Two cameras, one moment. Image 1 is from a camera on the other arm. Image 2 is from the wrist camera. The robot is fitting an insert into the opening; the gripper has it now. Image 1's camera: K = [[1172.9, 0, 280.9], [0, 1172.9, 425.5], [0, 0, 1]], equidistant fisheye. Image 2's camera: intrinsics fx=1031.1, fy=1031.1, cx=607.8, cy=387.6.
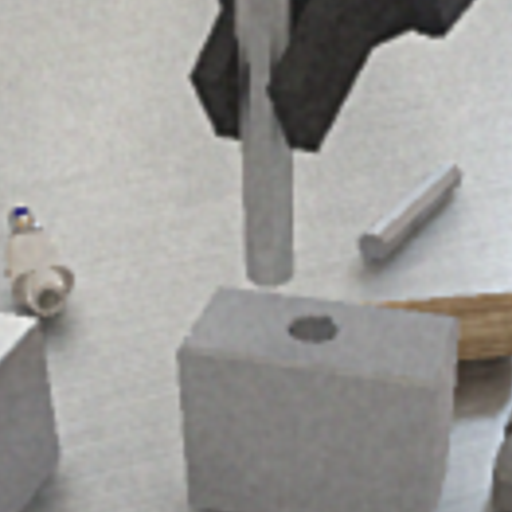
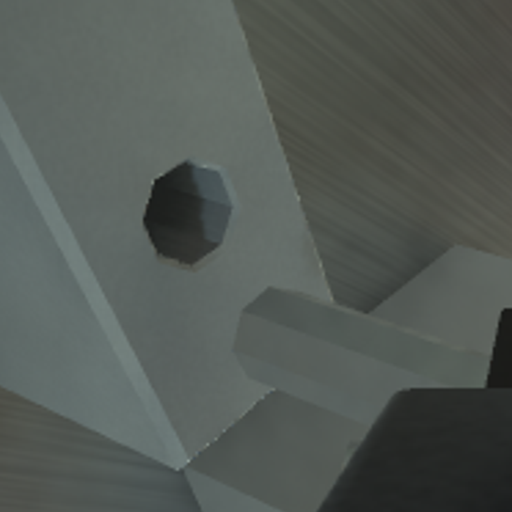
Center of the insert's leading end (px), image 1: (270, 276)
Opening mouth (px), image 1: (313, 327)
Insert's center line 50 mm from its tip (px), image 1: (265, 77)
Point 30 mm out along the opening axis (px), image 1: (313, 214)
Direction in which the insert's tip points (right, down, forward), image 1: [0.02, 0.80, 0.59]
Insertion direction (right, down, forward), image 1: [0.02, 0.80, 0.59]
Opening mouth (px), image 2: (193, 214)
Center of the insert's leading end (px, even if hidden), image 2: (269, 332)
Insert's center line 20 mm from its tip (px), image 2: (400, 380)
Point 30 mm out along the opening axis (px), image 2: (391, 276)
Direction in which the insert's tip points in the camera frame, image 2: [-0.85, -0.28, 0.44]
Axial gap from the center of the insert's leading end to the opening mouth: 10.6 mm
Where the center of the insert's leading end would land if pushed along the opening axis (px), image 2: (207, 309)
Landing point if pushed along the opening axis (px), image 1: (271, 315)

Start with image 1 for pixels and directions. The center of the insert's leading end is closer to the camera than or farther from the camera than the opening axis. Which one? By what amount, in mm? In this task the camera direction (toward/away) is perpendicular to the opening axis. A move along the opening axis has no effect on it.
Farther, 6.2 mm

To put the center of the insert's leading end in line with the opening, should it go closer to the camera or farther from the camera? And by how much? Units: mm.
Closer, 6.2 mm

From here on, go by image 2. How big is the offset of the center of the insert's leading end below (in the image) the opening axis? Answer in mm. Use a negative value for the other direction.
10.1
